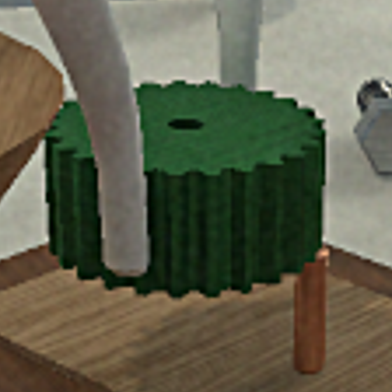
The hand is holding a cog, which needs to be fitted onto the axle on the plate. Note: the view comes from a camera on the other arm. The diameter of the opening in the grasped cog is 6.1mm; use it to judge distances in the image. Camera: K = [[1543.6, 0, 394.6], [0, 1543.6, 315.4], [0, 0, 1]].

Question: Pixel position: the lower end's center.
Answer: (186, 239)
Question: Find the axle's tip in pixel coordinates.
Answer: (312, 248)
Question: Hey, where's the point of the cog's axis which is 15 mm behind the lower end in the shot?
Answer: (186, 160)
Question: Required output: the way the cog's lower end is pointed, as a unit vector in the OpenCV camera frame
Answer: [-0.05, 0.89, 0.44]
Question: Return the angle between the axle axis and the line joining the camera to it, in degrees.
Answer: 66
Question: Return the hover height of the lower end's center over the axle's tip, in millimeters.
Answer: 0.4
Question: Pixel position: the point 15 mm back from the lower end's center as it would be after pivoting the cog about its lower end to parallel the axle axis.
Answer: (186, 160)
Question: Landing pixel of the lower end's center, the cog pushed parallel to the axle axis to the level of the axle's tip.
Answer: (186, 241)
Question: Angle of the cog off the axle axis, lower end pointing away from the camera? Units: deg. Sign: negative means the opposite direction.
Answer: 0
